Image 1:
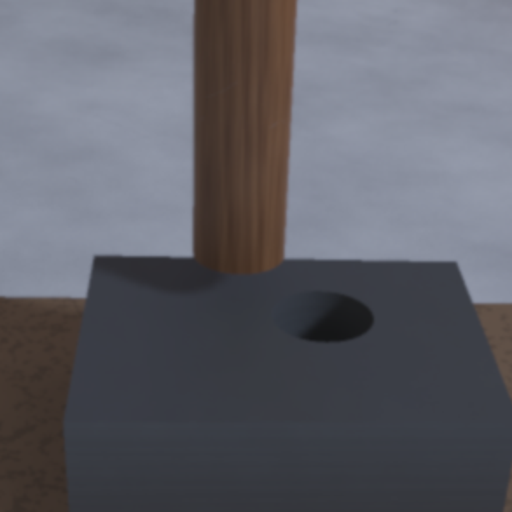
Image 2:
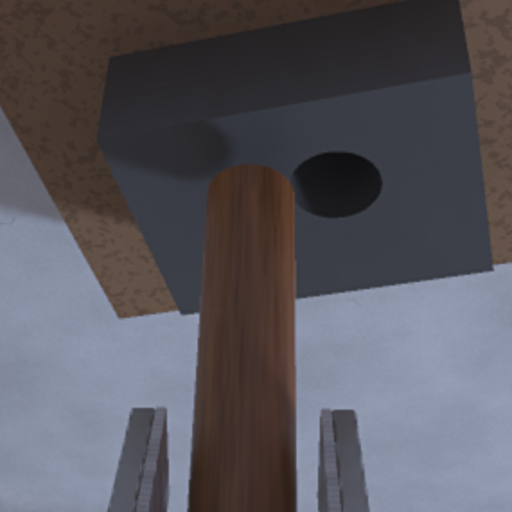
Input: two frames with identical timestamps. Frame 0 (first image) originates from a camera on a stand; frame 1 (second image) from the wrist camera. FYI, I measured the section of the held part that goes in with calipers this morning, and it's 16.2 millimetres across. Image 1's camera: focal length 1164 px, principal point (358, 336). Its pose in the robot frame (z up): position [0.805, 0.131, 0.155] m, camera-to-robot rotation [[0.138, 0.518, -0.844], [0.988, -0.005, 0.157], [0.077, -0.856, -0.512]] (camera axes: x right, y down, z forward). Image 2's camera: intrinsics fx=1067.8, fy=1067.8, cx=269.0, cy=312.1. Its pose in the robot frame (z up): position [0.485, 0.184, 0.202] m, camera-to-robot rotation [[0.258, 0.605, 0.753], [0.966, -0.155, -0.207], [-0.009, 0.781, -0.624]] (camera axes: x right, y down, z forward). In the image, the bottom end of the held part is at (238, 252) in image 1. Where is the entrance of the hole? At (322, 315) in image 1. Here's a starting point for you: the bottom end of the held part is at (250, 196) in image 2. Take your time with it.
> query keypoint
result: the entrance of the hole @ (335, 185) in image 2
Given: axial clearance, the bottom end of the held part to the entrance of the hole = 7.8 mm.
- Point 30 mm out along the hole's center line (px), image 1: (334, 156)
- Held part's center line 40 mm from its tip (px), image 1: (245, 29)
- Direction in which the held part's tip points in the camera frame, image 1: [-0.08, 0.86, 0.51]
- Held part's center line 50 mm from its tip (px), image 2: (244, 423)
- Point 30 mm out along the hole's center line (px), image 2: (340, 306)
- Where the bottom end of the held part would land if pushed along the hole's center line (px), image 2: (251, 166)
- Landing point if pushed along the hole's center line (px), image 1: (237, 291)
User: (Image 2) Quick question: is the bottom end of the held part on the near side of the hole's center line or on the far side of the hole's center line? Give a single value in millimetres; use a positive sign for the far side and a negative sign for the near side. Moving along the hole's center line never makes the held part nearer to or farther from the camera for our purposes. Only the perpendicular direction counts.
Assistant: -5
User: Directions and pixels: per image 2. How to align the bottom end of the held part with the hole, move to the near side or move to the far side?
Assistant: Far side
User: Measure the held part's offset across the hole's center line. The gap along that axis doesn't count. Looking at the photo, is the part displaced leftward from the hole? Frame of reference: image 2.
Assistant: Yes
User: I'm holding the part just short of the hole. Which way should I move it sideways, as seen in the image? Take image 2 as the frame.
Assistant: Right.
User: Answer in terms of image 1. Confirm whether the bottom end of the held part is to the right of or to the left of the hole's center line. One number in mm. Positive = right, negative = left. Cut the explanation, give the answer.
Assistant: -15
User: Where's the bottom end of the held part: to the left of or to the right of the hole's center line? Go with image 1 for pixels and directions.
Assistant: Left
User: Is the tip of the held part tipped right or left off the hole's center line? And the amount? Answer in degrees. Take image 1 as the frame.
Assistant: 0.0°
